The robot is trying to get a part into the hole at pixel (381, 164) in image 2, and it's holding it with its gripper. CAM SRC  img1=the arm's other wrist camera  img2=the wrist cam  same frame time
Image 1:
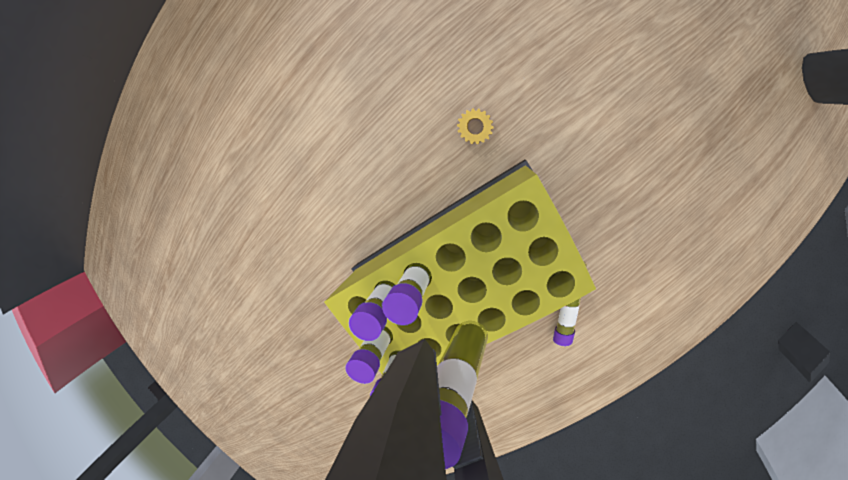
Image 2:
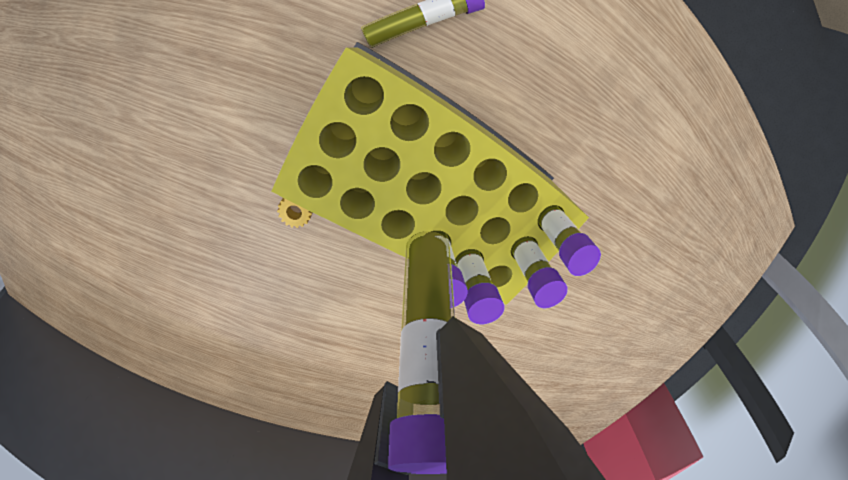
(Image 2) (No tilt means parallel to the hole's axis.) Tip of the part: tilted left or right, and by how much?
Right by 6°
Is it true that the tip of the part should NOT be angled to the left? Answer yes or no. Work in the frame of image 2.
no
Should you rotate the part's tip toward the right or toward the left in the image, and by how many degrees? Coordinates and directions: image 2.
Toward the left, 6°
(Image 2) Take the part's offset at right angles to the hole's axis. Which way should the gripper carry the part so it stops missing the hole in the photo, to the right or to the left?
It should carry it to the left.
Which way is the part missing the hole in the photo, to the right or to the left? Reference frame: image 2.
It's missing it to the right.
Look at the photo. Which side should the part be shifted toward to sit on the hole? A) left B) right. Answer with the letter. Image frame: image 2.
A
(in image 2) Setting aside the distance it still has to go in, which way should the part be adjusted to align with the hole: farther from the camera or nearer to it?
Nearer
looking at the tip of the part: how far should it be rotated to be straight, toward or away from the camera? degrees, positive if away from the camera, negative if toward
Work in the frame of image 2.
+8°
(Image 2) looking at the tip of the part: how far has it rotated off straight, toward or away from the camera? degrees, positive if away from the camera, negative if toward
-8°
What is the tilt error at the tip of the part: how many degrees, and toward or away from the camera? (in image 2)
8° toward the camera
